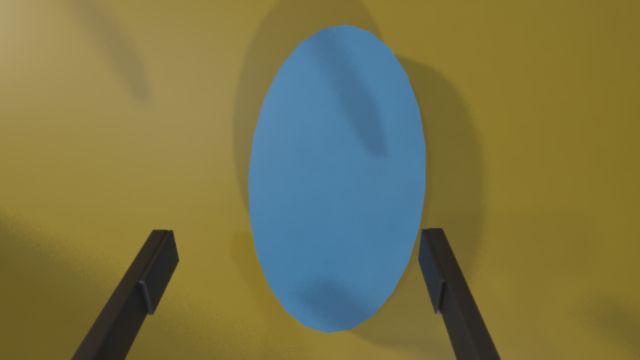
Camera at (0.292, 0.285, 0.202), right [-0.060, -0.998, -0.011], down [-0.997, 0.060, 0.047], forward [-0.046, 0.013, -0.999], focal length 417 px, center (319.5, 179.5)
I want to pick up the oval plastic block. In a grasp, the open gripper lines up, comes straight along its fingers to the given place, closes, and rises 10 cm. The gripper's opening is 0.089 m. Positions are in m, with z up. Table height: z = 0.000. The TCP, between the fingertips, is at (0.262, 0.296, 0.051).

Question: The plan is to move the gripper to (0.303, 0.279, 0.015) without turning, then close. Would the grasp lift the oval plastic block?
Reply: Yes.
